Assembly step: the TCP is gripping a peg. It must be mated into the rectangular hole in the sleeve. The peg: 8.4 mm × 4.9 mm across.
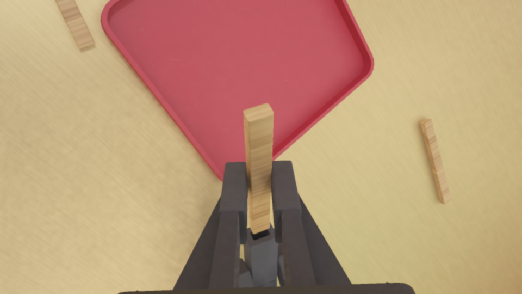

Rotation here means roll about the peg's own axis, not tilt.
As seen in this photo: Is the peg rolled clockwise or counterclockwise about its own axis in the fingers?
counterclockwise
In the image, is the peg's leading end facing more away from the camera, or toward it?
away
